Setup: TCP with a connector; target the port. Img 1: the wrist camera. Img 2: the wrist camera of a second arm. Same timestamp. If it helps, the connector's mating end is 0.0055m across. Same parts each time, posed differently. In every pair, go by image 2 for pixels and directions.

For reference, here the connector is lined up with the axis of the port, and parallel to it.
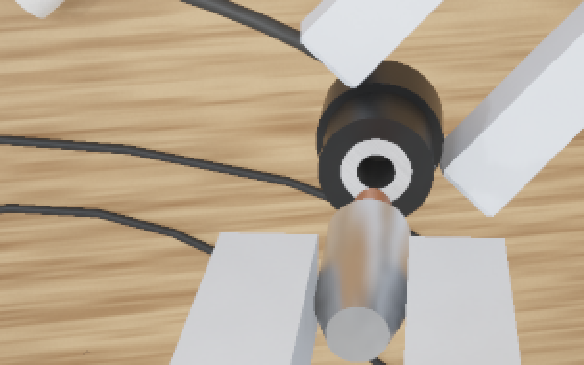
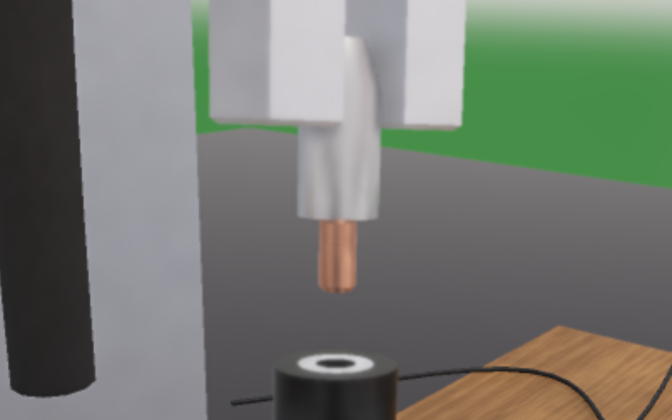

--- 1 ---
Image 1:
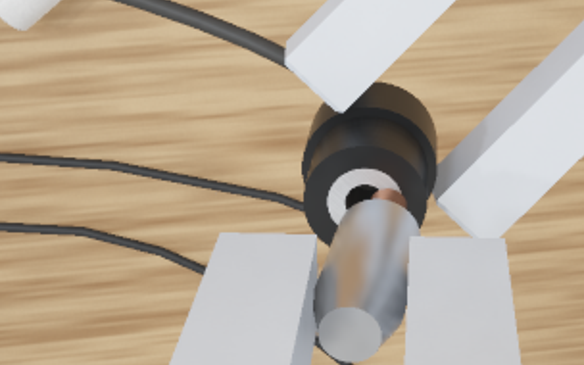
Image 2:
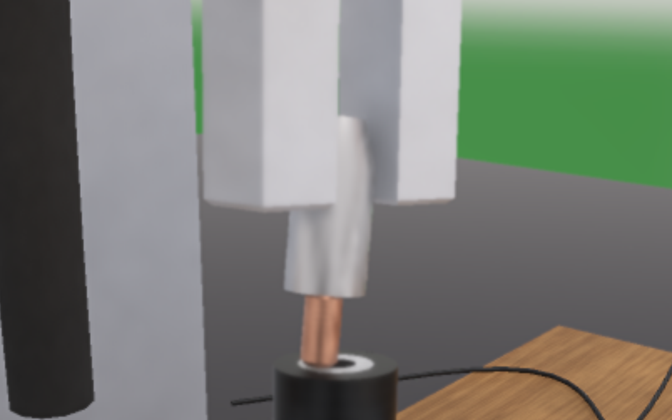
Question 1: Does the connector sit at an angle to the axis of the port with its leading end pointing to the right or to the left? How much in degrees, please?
4° left

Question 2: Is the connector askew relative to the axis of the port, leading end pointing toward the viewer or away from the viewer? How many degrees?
4° toward

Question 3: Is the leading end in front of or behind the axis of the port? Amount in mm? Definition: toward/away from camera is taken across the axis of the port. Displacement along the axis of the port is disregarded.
2.5 mm in front
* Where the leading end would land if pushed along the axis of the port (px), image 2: (318, 367)

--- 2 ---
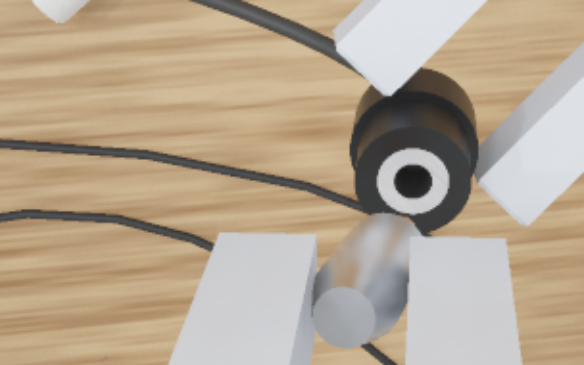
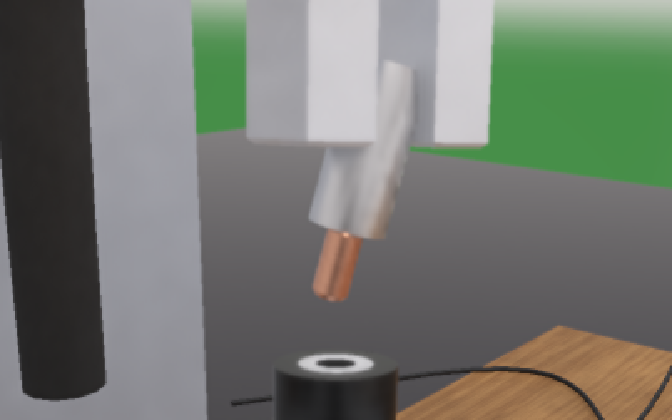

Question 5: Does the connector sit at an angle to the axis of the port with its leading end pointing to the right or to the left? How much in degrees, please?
14° left

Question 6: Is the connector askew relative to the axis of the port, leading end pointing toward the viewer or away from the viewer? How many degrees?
2° away

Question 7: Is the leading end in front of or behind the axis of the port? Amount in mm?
4.1 mm behind
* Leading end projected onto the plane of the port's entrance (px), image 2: (327, 357)
